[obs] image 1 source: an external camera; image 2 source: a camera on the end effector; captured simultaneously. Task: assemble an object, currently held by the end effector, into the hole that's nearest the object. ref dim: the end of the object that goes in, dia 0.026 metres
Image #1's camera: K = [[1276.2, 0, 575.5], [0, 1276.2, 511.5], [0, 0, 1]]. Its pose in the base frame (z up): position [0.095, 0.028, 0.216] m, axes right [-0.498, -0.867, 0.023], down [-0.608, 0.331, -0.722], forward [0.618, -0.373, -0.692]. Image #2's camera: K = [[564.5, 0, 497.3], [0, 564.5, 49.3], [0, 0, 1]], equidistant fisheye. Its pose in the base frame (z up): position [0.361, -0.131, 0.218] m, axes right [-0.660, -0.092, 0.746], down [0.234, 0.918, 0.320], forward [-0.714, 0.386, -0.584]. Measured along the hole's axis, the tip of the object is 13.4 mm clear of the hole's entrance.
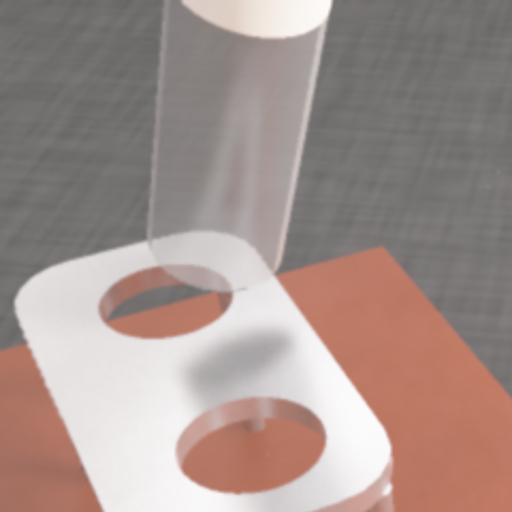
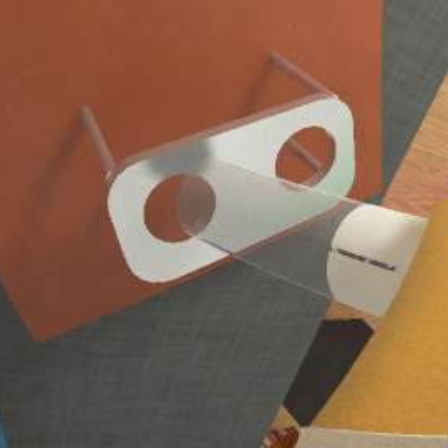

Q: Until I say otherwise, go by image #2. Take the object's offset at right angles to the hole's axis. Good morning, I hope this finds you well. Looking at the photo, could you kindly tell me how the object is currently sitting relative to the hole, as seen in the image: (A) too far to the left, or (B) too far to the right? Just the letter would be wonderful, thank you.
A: B
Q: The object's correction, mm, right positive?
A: -9.5 mm
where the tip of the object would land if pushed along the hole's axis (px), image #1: [226, 302]
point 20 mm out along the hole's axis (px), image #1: [146, 215]
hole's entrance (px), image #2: [180, 209]
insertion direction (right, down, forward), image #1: [-0.02, 0.72, 0.69]
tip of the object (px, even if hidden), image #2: [207, 198]
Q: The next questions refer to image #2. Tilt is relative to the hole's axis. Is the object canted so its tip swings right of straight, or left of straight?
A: Left
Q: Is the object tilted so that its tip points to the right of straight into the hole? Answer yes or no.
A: no
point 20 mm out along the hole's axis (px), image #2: [203, 243]
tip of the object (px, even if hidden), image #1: [215, 246]
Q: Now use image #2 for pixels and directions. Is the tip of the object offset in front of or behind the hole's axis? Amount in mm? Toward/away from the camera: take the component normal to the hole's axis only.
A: in front, 8.1 mm
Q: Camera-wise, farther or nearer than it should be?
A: Nearer
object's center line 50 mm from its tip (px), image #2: [327, 244]
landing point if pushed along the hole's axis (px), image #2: [191, 177]
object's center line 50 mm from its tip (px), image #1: [242, 37]
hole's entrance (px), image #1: [166, 300]
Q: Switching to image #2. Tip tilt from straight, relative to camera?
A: 3.6° away from the camera.
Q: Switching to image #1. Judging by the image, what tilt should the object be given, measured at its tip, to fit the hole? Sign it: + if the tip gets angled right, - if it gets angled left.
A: 12.5°
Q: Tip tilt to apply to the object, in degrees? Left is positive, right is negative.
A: -12.5°
